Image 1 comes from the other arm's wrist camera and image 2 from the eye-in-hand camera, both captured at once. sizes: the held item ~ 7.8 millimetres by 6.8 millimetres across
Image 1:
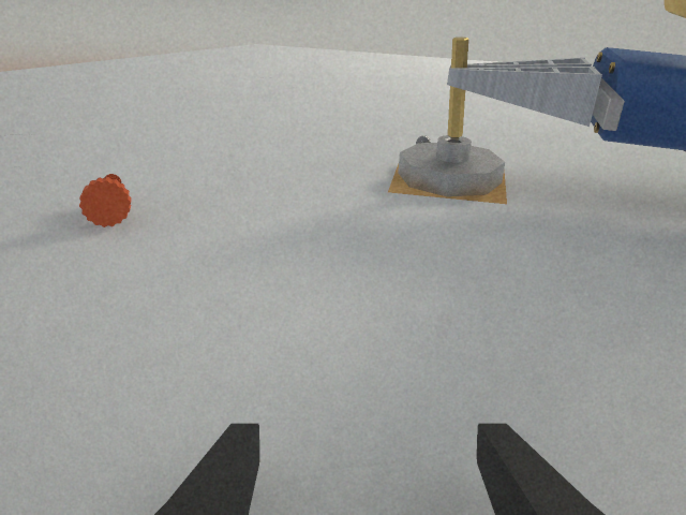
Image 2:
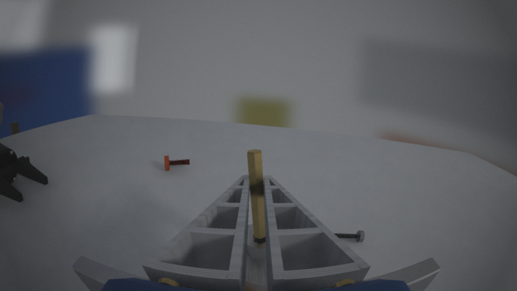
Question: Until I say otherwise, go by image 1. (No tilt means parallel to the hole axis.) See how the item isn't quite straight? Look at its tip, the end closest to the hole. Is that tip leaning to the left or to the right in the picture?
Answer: Right
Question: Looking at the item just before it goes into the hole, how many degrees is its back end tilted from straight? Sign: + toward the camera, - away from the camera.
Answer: +2°
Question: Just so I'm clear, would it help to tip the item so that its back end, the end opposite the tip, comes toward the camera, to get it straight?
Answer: No
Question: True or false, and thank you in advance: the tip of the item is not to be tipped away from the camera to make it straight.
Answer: True
